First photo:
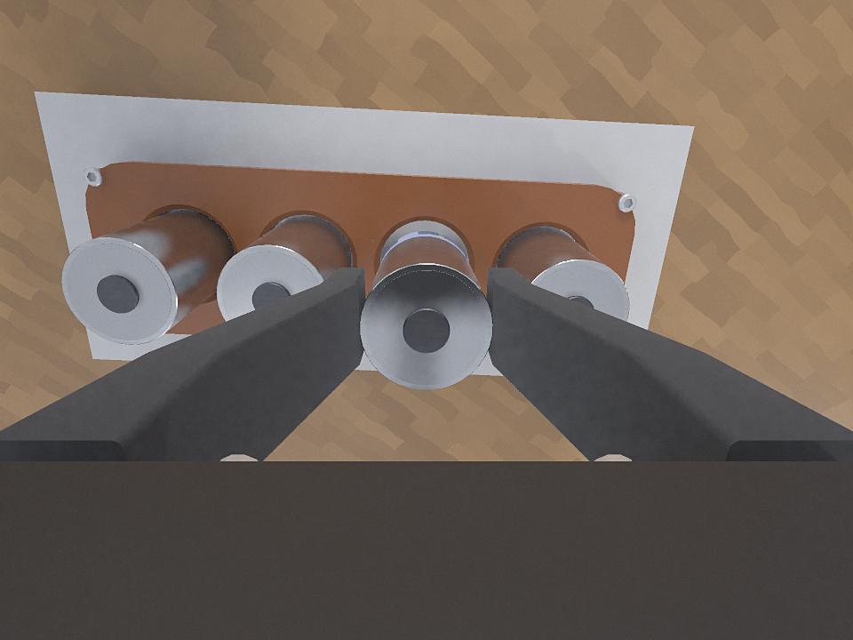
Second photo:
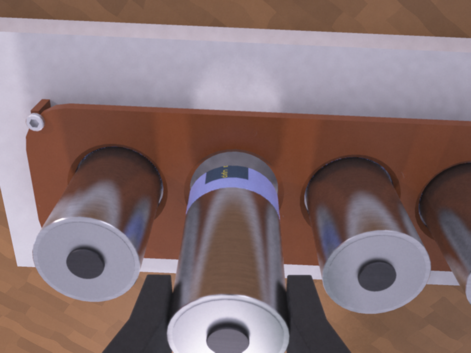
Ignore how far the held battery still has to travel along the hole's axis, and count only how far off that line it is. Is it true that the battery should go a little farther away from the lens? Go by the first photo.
No
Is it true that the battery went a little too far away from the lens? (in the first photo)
Yes
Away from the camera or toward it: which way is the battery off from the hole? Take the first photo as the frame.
away
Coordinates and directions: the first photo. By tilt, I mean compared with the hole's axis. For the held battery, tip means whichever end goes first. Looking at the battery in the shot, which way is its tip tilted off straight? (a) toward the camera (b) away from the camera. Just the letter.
b
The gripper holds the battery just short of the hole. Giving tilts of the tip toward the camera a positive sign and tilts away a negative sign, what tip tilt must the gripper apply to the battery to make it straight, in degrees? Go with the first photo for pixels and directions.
+4°
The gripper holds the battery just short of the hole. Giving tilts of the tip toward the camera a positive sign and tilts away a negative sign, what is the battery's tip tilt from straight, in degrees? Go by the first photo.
-4°
